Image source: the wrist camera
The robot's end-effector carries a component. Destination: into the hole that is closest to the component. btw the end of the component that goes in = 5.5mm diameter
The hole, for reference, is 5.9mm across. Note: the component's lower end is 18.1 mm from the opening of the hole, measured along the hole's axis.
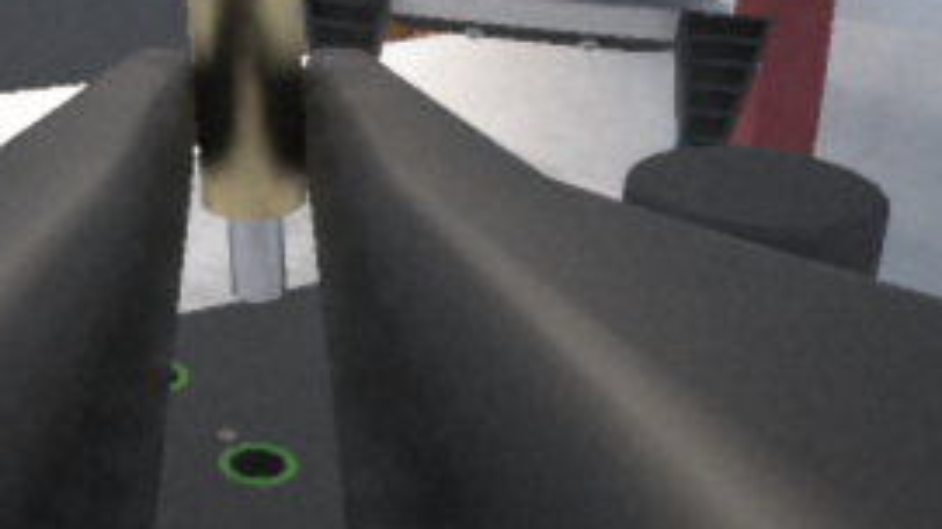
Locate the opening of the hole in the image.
(258, 463)

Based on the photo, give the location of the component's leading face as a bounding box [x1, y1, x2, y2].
[239, 286, 278, 305]

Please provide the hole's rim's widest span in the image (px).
58 px

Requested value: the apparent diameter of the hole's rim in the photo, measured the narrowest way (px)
31 px

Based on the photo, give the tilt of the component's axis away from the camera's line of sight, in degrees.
60°

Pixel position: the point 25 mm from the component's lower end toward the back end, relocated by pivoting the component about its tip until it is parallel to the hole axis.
(277, 56)

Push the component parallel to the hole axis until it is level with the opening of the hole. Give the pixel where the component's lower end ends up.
(247, 444)

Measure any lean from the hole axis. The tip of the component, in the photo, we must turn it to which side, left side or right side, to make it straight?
left

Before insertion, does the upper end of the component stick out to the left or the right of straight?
left

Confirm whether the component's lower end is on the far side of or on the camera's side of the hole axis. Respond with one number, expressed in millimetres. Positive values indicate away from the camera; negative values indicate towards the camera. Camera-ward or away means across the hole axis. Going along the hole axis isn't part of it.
+4

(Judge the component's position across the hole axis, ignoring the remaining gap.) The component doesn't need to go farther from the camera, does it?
No, it doesn't.

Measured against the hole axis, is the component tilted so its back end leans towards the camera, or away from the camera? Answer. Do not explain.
towards
